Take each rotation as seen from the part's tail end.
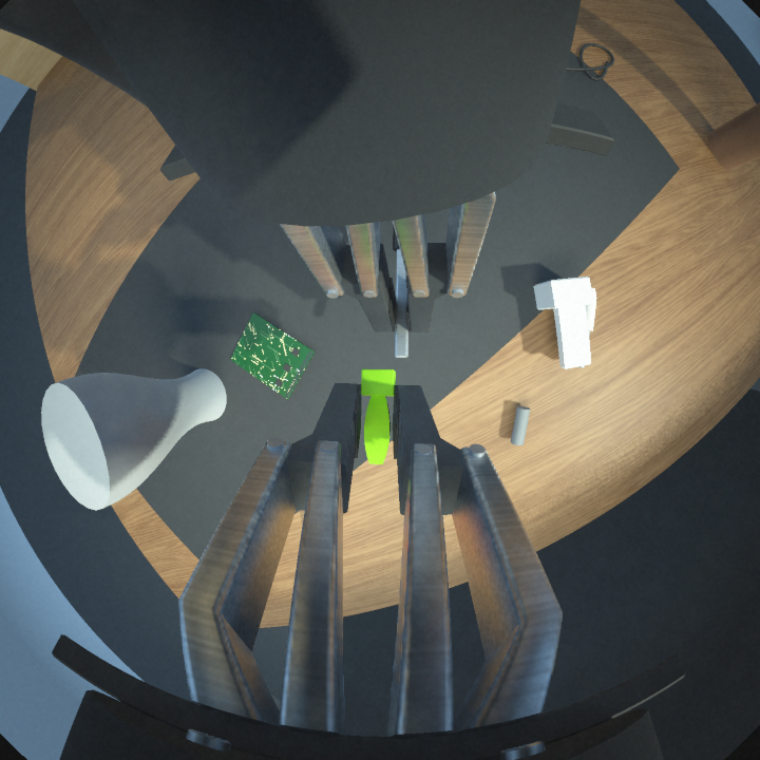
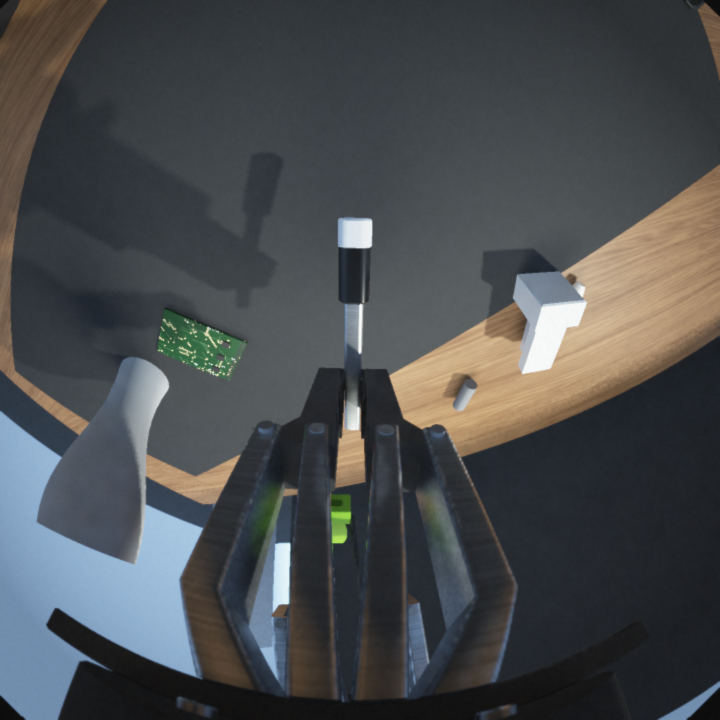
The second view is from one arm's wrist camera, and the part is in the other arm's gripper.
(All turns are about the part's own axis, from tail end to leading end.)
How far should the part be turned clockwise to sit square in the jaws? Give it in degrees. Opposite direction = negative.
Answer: 7
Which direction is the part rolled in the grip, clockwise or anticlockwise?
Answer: Anticlockwise
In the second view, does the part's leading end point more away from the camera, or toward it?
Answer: Toward
